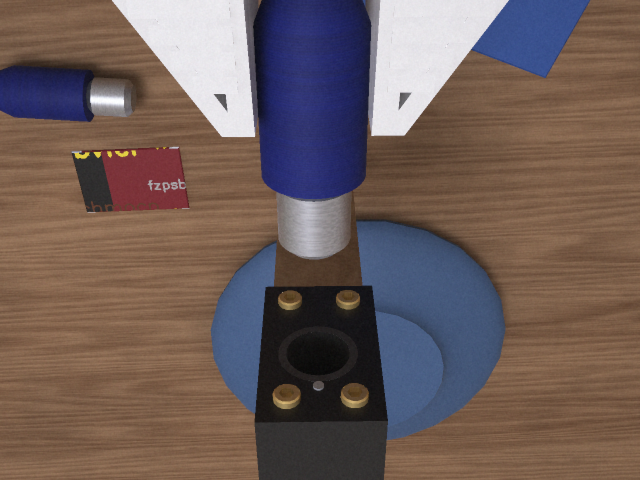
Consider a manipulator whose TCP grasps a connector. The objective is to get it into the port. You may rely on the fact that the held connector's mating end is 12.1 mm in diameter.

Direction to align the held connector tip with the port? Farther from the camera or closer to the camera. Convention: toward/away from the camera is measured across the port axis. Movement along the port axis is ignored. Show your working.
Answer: Tip at [314, 244], port at [318, 352]
Gap along the axis ≈ 27.4 mm
Pushed straight in, it lands at [315, 363]
Its miss has a component of 11.0 px closer to the camera
Scale that way ≈ 3.63 px/mm
Offset = 11.0 / 3.63 = 3.0 mm
Answer: Farther
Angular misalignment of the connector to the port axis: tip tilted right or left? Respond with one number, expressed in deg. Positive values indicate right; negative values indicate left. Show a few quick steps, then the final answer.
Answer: Tip at [314, 244]
30 mm back along its center line: [312, 75]
If it were straight, that would be at [312, 75]
The difference has a component of 0.0 px right
At about 6.87 px/mm, that's 0.0 / 6.87 = 0.0 mm
Its tail end leans asin(0.0 / 30) = 0° that way
Answer: 0
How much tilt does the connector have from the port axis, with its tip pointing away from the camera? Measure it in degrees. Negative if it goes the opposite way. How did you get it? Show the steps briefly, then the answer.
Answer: If it were straight, the connector would be seen about 56° from end-on
It's seen about 55° from end-on
Its tail end leans 56 - 55 = 1° closer to the camera, so its tip points farther from the camera
Answer: 1
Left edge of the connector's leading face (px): [289, 245]
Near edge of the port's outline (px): [318, 375]
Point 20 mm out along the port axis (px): [317, 269]
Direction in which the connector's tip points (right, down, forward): [0.00, 0.83, 0.56]
